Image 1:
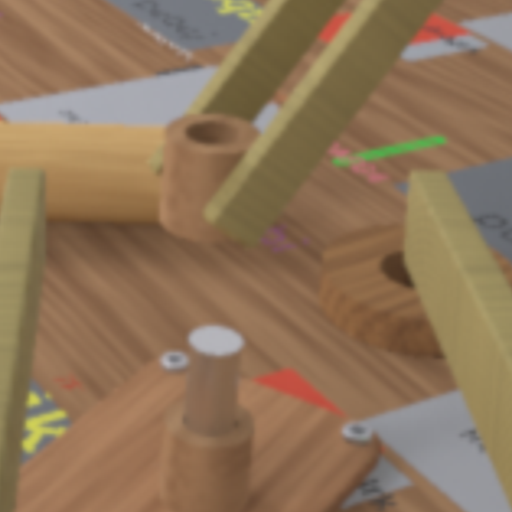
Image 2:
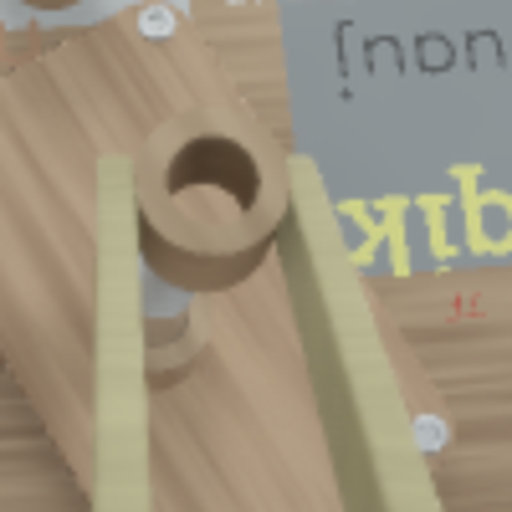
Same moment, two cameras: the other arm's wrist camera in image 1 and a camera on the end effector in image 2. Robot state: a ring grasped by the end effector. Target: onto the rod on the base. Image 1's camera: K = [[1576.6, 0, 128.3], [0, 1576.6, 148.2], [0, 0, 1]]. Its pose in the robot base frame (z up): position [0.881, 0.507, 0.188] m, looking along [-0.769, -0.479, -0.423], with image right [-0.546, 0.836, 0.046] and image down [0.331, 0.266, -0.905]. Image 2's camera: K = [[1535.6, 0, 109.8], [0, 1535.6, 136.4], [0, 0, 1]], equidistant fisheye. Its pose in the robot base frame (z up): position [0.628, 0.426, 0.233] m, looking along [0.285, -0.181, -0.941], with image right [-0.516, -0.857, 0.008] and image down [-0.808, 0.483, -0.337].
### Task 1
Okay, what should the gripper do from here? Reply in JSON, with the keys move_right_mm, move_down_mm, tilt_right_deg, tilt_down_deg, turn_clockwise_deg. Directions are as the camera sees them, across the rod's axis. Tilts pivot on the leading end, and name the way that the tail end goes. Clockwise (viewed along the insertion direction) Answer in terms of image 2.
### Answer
{"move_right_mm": -4.2, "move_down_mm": 1.3, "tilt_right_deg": 0, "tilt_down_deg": 0, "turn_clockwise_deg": 0}
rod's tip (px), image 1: [215, 340]
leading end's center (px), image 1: [206, 221]
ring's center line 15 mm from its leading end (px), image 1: [212, 143]
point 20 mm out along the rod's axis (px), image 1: [223, 242]
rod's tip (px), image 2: [159, 282]
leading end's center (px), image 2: [202, 224]
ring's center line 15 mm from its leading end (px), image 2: [212, 185]
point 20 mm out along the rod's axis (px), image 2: [166, 240]
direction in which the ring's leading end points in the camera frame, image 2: [-0.01, 0.34, 0.94]
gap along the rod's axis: 22.3 mm
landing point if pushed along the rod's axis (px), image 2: [191, 273]
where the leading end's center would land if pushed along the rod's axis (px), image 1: [198, 330]
